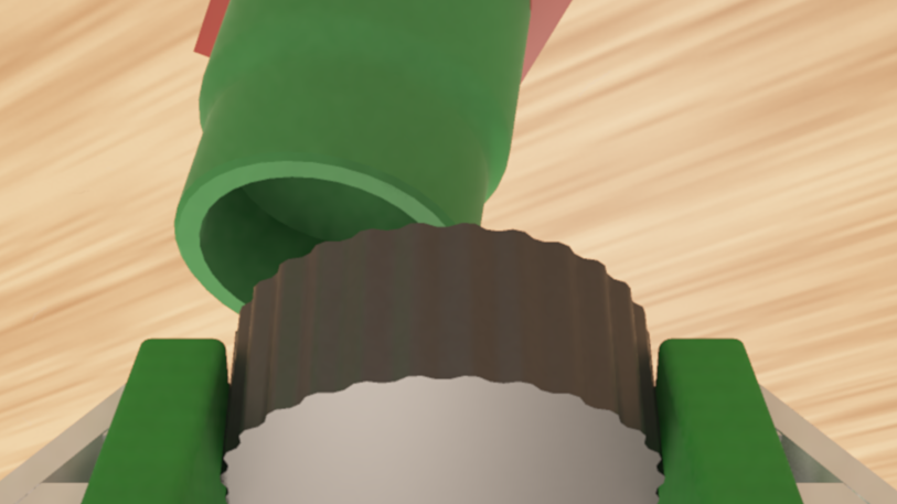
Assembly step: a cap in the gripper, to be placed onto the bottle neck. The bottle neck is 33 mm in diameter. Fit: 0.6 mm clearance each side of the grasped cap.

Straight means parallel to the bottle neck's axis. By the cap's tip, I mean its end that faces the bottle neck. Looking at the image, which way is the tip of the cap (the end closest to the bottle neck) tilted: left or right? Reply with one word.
left
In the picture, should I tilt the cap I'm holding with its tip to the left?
No
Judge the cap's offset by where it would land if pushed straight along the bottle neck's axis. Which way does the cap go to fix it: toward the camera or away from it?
Away from the camera, 12.3 mm.
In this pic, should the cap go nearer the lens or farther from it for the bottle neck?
Farther
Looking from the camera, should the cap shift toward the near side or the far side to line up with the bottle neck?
Far side
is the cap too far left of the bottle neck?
no
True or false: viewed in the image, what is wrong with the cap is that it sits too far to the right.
True
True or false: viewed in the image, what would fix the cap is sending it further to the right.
False
